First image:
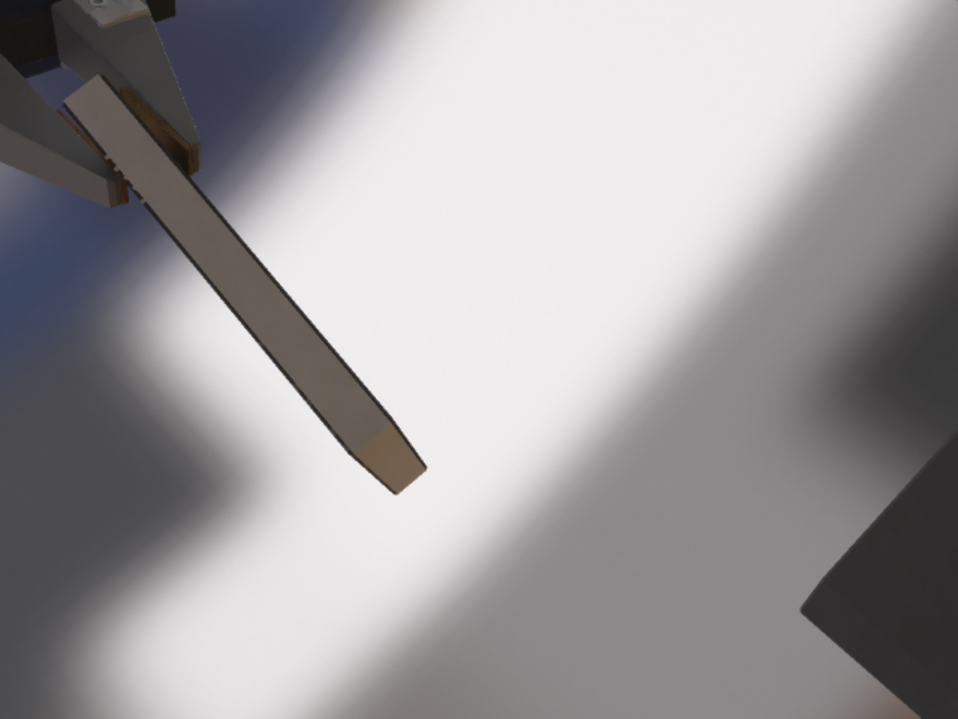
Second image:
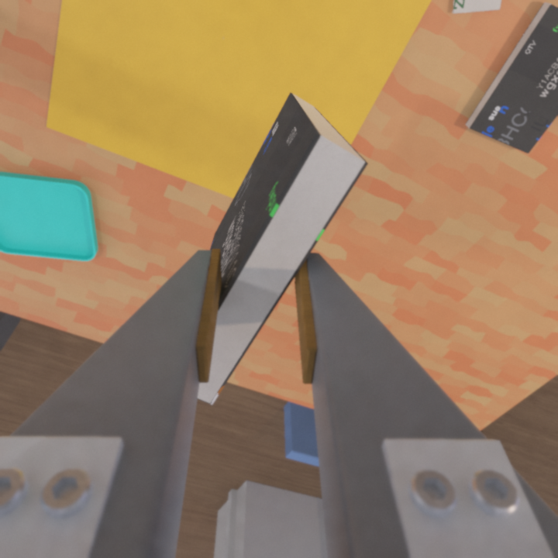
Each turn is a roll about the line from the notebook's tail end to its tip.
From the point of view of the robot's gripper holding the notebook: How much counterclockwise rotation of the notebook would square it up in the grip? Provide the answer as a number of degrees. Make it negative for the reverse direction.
+27
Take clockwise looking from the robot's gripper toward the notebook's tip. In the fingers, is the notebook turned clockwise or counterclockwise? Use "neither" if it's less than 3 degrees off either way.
clockwise
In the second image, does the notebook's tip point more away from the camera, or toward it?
away
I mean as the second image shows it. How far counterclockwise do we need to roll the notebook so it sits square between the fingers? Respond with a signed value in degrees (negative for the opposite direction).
+27
